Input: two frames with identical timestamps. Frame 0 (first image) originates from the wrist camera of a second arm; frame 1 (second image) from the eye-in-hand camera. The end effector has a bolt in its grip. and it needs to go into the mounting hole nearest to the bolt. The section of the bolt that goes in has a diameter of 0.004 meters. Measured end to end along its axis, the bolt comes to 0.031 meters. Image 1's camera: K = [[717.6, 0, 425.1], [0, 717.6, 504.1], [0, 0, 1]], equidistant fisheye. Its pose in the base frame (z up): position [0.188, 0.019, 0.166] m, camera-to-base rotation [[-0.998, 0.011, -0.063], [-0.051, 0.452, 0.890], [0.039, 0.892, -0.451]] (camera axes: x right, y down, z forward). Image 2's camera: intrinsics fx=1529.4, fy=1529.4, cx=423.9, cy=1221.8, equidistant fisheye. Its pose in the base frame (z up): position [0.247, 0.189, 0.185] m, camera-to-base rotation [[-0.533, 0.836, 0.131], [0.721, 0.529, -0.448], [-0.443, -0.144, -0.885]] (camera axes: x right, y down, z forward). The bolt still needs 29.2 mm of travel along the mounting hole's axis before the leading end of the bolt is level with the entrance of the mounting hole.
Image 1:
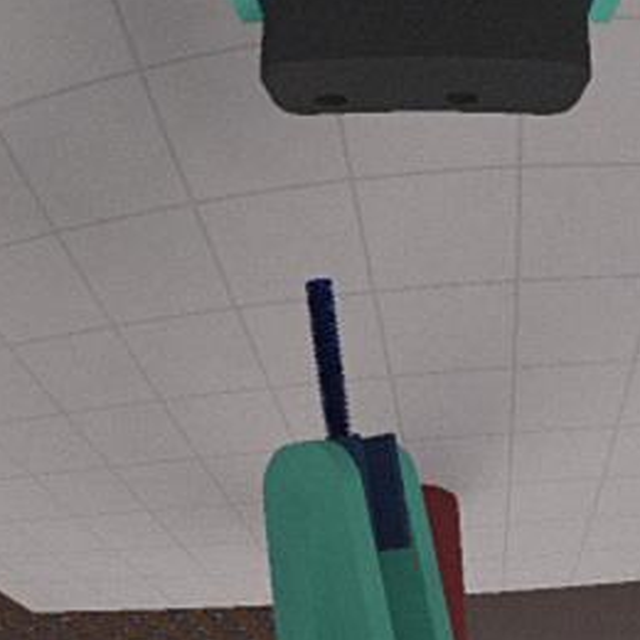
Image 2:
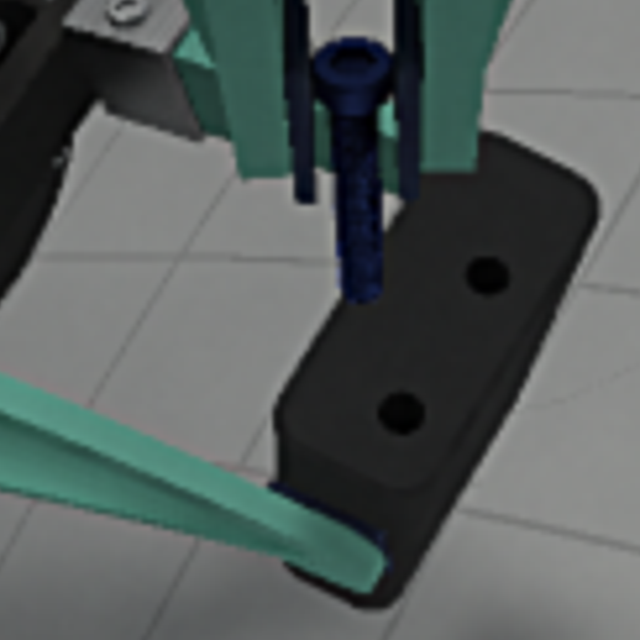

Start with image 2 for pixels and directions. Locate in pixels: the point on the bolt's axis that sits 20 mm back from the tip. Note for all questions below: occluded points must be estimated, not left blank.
(355,150)

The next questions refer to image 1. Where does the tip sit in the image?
(318,282)

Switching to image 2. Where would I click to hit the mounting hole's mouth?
(401,413)

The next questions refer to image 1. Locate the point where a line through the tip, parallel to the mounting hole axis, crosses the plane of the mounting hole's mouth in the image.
(322,85)

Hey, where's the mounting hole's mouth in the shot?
(330,100)

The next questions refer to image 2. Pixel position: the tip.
(361,287)

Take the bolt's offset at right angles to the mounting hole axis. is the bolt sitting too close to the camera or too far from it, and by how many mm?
too far from the camera, 2 mm

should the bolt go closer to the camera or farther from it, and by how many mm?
closer to the camera, 2 mm

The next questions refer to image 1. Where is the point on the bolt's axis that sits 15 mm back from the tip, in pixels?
(332,388)

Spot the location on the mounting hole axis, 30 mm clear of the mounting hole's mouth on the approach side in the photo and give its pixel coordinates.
(327,293)

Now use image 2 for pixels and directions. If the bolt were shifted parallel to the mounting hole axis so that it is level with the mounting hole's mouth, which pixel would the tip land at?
(350,391)

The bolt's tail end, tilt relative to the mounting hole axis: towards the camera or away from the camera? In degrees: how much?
11° away

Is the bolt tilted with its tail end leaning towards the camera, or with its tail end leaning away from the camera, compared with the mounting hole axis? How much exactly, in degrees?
11° away

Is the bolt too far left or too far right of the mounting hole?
left

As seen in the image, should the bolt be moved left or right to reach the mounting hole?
Right

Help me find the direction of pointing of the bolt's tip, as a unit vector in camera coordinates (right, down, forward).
[-0.01, 0.00, 1.00]

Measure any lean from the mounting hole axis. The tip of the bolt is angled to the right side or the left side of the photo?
It is angled to the right side.
